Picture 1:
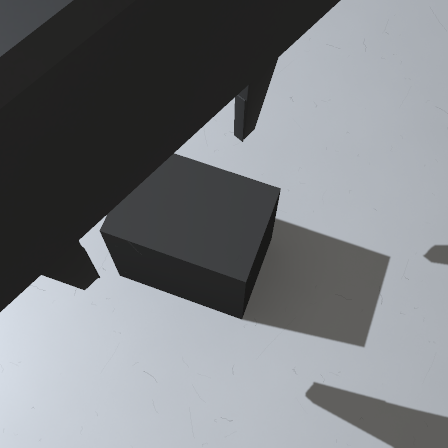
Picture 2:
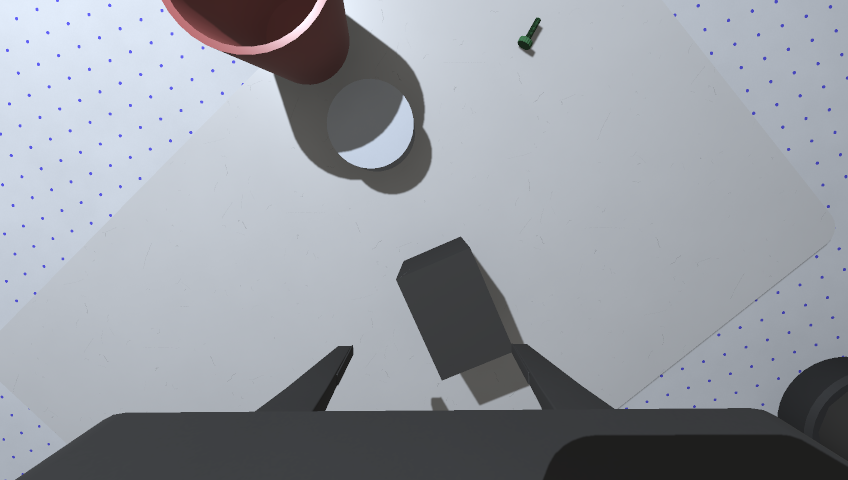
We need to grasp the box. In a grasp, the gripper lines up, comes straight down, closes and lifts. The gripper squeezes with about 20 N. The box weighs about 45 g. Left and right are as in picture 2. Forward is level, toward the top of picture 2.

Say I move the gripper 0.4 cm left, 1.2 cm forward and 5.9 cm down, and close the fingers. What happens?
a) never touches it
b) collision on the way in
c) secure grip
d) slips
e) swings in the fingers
b

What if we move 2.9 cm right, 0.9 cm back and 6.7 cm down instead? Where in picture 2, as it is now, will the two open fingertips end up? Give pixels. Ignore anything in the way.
(418, 320) and (531, 318)

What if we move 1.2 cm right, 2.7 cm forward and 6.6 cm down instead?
(393, 266) and (508, 265)
